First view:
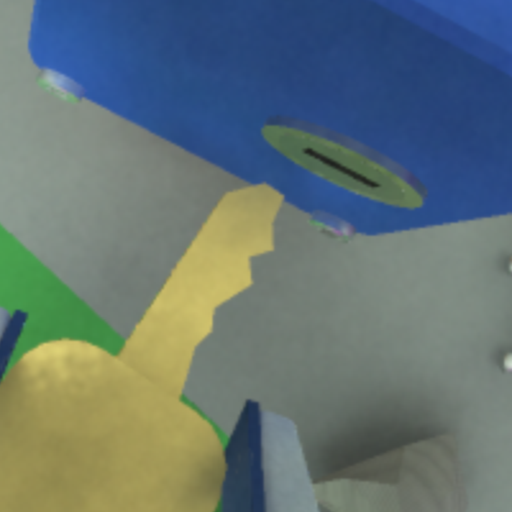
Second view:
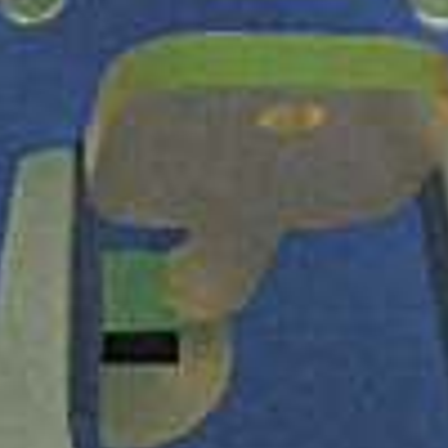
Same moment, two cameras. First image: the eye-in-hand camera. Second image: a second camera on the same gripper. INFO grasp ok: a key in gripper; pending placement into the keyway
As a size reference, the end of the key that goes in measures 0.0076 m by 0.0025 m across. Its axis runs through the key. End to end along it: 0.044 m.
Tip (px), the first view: [272, 190]
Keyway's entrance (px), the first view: [341, 167]
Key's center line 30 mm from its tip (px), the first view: [98, 459]
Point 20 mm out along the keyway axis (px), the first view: [254, 355]
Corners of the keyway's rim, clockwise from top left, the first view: [301, 150], [308, 147], [381, 185], [372, 187]
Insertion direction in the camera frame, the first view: [0.43, -0.87, 0.24]
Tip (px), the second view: [189, 306]
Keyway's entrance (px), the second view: [129, 347]
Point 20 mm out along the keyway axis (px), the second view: [128, 263]
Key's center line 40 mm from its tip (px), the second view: [290, 92]
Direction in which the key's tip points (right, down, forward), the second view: [-0.22, 0.44, 0.87]
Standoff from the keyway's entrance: 4.9 mm
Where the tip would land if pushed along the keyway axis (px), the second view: [187, 325]
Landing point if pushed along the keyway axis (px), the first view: [293, 147]

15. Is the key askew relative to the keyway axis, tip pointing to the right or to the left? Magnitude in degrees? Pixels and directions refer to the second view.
Left, 7 degrees

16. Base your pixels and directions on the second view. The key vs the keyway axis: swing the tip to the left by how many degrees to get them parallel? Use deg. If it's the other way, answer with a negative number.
-7

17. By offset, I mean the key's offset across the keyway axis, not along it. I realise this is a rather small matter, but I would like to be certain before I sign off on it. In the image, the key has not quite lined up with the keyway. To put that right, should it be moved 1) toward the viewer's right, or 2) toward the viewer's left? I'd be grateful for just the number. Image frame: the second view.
2

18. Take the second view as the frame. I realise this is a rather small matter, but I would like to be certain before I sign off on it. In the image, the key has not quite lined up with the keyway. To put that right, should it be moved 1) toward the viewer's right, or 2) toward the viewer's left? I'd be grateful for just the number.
2

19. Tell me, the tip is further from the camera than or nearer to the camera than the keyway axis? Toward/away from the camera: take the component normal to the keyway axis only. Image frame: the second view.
Further

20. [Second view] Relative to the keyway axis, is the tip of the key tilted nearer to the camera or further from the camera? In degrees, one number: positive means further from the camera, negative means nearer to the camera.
-1

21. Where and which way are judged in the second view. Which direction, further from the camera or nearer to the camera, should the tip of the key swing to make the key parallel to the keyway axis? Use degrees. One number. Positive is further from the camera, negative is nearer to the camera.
1

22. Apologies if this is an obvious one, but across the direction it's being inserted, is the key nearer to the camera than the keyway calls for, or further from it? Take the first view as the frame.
further

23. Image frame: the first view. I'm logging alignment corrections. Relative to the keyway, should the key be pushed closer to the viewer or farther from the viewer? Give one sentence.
It should be pushed closer to the viewer.
